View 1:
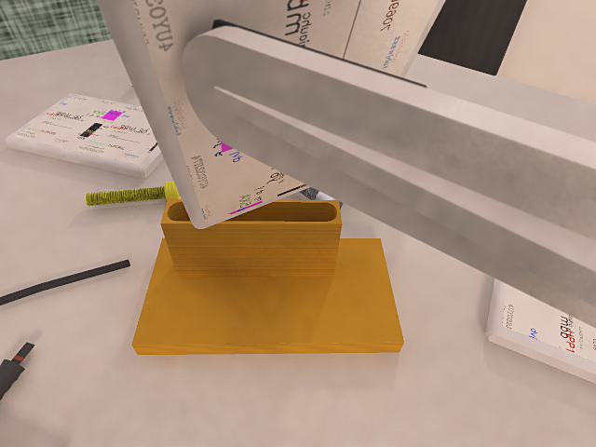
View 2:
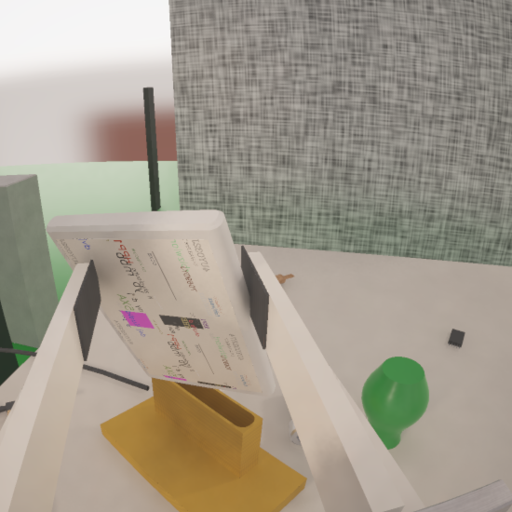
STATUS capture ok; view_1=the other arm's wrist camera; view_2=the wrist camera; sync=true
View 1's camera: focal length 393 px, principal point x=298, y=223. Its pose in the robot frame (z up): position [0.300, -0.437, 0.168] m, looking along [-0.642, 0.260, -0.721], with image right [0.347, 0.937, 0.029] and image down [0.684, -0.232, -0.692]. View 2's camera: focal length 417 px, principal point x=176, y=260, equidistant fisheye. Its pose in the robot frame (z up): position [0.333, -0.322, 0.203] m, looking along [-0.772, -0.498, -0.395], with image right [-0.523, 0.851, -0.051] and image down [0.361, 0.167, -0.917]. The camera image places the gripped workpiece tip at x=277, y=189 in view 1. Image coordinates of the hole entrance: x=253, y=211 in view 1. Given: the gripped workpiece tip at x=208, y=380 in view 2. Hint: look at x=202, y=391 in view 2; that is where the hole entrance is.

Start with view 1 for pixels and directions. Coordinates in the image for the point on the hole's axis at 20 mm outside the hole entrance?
x=250, y=175
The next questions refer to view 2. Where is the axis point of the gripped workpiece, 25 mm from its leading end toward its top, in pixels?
x=194, y=354
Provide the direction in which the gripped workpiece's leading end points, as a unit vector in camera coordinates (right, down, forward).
[0.32, 0.70, 0.64]
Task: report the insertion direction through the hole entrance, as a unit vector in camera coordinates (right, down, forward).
[0.05, 0.92, 0.39]
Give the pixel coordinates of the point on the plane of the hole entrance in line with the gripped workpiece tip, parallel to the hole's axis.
x=208, y=405
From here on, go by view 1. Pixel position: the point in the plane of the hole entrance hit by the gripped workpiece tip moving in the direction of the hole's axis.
x=277, y=220
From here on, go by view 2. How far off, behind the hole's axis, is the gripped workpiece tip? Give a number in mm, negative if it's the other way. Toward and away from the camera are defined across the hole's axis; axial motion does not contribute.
-11.6
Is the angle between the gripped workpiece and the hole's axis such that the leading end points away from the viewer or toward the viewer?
Away
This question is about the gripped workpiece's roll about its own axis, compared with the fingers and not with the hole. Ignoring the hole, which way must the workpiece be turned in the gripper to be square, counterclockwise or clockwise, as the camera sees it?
It must be turned counterclockwise in the gripper.
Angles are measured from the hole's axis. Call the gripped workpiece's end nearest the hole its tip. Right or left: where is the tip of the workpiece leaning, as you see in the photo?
right
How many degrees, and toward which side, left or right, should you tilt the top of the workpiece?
15 degrees, right
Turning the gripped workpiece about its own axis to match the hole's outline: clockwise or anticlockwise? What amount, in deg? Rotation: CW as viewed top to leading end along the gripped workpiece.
26 deg clockwise
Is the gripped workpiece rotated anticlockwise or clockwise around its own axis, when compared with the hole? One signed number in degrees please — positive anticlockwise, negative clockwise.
26
